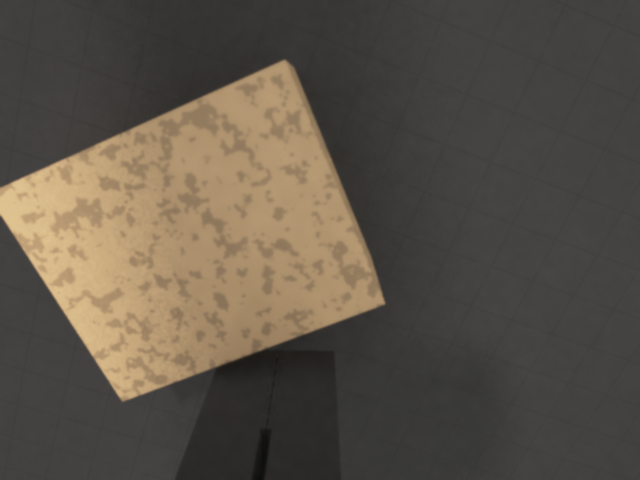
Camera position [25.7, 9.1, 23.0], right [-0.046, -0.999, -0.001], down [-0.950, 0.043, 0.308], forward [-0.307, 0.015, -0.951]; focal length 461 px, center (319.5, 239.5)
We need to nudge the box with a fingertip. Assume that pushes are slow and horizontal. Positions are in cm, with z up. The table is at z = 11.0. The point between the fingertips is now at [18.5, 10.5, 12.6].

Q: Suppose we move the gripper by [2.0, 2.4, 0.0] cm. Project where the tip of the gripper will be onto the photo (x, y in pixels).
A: [180, 315]

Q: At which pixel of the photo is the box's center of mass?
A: [210, 230]

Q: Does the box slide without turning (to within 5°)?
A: No
